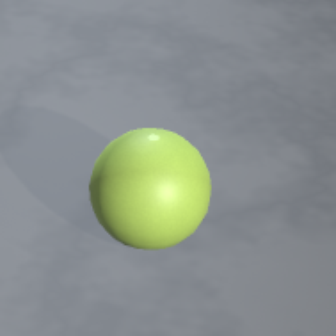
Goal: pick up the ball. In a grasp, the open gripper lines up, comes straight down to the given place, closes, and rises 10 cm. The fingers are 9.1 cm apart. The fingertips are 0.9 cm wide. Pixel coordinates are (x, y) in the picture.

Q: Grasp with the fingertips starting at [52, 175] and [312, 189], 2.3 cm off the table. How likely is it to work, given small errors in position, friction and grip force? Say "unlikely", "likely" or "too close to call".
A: likely
